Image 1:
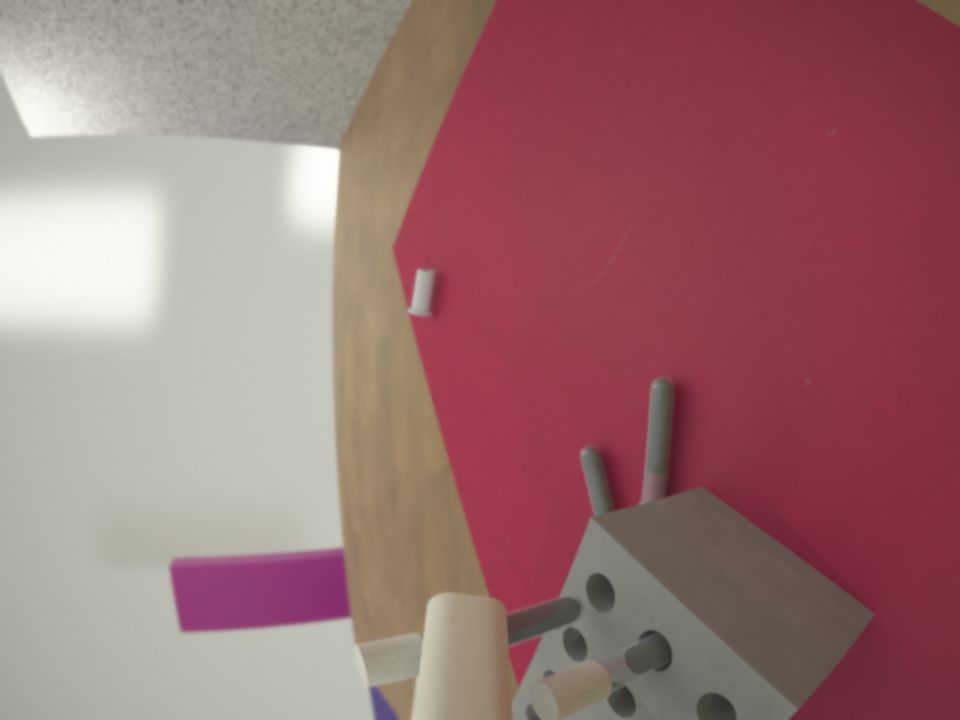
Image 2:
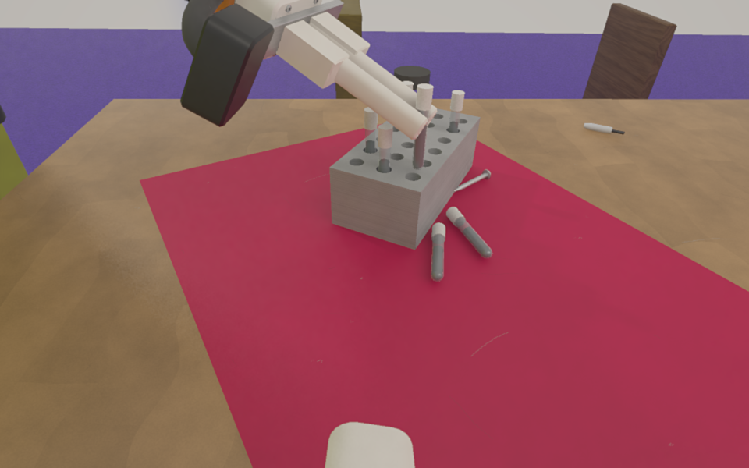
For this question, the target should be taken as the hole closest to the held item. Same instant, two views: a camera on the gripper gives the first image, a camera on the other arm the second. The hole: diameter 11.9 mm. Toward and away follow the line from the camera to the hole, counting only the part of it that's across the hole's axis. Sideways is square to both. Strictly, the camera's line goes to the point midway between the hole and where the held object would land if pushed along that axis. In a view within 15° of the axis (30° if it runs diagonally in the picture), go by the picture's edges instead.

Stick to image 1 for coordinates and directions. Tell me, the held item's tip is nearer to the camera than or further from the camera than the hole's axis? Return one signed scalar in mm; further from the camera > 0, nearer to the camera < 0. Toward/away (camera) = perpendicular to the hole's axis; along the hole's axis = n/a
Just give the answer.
+4.5
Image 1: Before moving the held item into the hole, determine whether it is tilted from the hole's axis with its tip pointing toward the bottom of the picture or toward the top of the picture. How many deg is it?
Up, 0.6°
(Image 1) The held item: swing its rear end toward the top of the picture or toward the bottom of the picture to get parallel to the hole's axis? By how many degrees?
Up, 0.6°
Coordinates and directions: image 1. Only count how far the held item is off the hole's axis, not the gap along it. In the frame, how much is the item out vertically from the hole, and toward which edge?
1.4 mm, toward the bottom edge
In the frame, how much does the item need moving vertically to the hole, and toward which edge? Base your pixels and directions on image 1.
1.4 mm, toward the top edge
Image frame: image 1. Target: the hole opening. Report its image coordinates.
(600, 593)
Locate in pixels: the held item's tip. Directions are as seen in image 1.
(580, 605)
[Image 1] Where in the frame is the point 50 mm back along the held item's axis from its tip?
(407, 656)
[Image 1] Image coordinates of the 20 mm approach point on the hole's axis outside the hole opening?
(540, 613)
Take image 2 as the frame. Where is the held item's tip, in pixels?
(417, 169)
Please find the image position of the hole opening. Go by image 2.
(412, 176)
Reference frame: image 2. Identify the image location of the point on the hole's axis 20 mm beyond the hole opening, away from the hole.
(414, 152)
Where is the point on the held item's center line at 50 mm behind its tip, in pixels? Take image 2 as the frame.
(423, 102)
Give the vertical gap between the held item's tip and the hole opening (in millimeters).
4.3 mm
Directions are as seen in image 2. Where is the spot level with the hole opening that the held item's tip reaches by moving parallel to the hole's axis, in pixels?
(416, 174)
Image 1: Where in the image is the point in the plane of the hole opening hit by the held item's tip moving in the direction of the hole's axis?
(592, 601)
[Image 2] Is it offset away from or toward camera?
Away
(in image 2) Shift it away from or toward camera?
Toward
